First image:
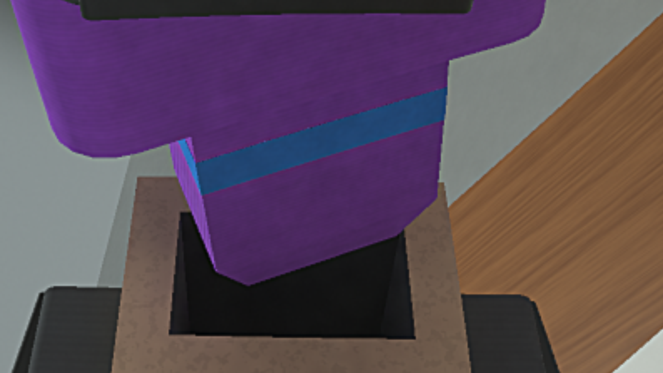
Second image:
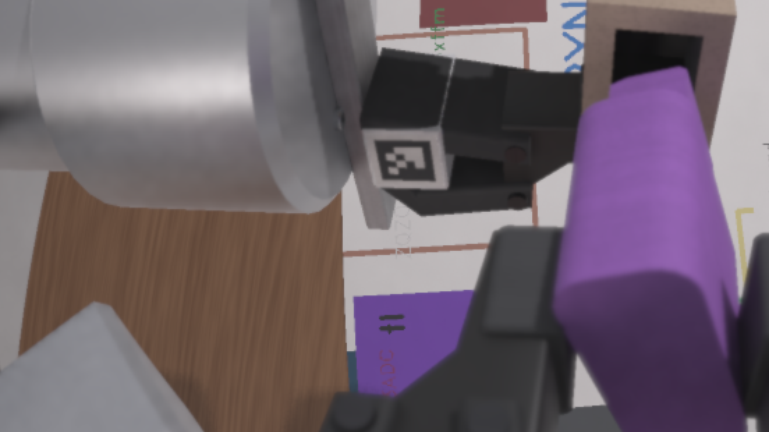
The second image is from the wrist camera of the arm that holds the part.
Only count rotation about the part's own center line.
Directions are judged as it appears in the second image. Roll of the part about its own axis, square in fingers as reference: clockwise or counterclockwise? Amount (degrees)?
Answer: 17° counterclockwise
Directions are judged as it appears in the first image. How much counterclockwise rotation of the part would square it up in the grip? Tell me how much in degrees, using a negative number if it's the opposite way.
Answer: -17
